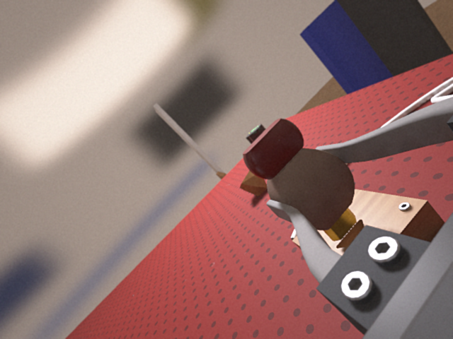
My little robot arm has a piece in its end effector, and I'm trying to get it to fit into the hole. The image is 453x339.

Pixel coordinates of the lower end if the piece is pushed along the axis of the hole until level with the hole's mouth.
(351,234)
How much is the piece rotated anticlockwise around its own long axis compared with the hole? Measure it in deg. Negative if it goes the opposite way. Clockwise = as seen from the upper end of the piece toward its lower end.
0
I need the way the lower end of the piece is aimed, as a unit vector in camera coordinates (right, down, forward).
[0.69, 0.71, 0.17]
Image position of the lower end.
(346,229)
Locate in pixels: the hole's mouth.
(351,234)
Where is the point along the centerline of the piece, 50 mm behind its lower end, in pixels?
(274,150)
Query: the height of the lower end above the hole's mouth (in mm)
3.2 mm
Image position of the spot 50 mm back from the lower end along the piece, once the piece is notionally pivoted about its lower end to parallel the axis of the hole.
(274,150)
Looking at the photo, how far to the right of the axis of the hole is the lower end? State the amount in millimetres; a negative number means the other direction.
-0.1
